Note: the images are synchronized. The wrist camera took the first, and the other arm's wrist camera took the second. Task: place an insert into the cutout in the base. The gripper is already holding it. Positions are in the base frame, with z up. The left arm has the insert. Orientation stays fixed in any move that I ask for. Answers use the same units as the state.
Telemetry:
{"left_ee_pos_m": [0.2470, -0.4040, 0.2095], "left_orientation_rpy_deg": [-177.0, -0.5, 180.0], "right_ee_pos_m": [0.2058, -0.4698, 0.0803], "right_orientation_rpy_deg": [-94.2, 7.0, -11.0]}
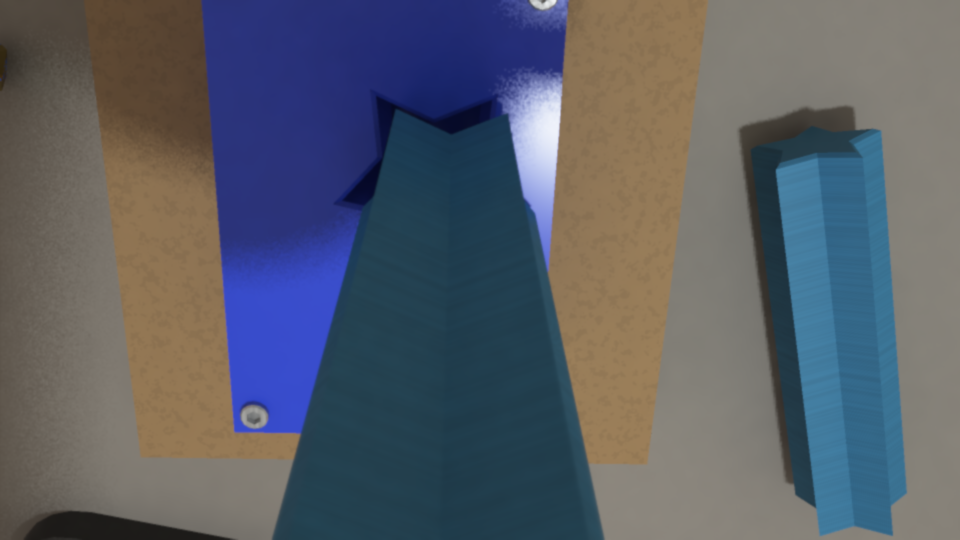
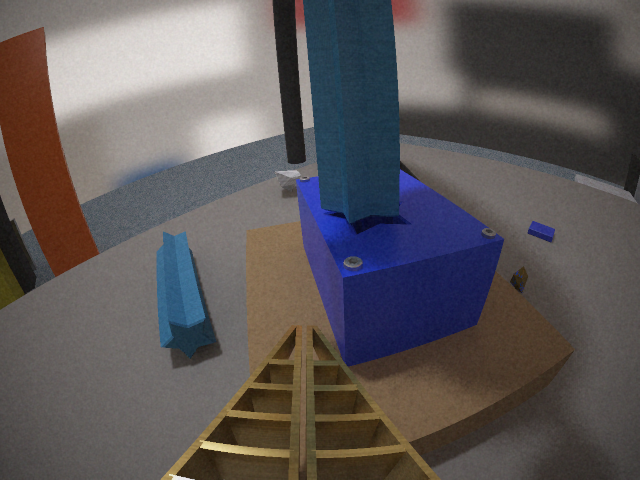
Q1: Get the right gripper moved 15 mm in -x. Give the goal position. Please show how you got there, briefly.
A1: Now at [0.2058, -0.4698, 0.0803]
Move by [-0.0150, 0.0000, 0.0000]
x: 0.2058 - 0.0150 = 0.1908
y: -0.4698 + 0.0000 = -0.4698
z: 0.0803 + 0.0000 = 0.0803
So: [0.1908, -0.4698, 0.0803]
